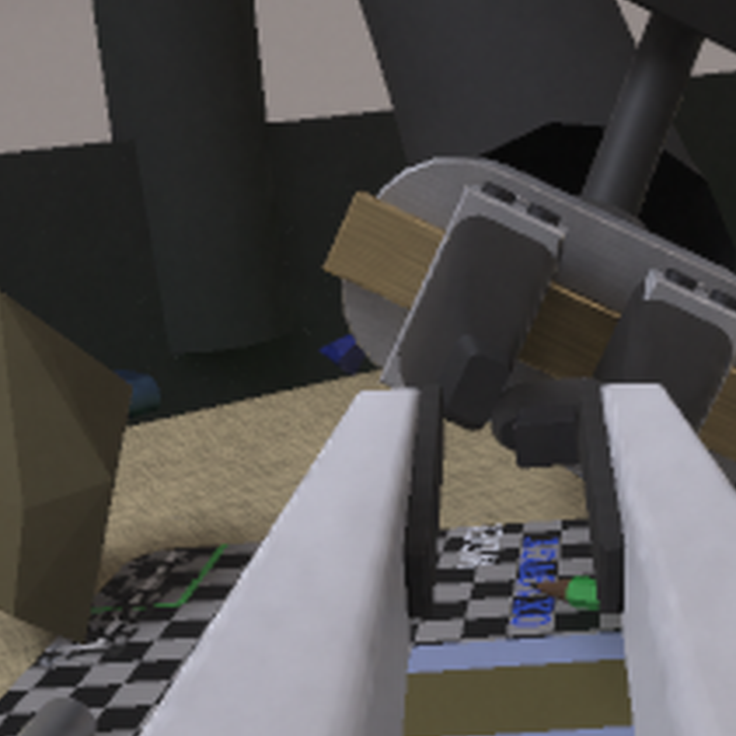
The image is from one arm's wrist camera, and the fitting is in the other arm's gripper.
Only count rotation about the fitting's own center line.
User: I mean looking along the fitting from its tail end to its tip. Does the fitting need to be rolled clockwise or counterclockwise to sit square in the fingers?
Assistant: counterclockwise
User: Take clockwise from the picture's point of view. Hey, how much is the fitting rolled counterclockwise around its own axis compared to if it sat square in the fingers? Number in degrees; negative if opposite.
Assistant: 30
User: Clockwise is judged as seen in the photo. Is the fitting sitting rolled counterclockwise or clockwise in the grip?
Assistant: counterclockwise
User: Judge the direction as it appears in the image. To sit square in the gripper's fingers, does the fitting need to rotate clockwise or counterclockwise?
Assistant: clockwise
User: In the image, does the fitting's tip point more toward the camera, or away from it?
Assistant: toward
